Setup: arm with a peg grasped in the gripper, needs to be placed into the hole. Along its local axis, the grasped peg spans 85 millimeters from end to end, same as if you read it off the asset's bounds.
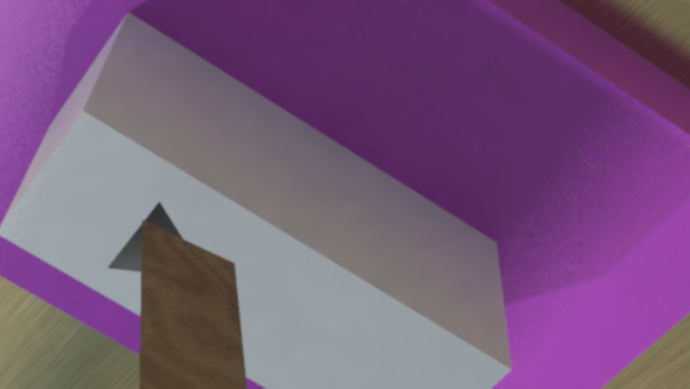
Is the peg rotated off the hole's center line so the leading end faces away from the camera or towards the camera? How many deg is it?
4.0 degrees away
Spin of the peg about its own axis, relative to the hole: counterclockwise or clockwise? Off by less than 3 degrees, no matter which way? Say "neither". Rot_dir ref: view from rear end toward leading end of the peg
Counterclockwise
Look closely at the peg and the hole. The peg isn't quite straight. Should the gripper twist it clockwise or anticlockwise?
clockwise
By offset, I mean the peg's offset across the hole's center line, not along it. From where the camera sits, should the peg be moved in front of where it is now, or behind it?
behind
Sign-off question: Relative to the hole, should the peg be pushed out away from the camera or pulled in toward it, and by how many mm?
Out away from the camera, 9 mm
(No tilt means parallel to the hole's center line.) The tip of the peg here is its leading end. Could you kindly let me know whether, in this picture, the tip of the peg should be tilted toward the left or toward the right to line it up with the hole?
The tip should be tilted toward the right.
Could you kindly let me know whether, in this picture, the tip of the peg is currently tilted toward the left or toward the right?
The tip is tilted toward the left.
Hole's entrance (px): [158, 250]
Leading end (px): [173, 263]
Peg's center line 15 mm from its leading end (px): [174, 333]
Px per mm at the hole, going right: 6.4
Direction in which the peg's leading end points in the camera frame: [-0.07, -0.45, 0.89]
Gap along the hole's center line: 13 mm
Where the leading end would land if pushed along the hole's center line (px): [187, 210]
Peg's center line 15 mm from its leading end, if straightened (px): [153, 335]
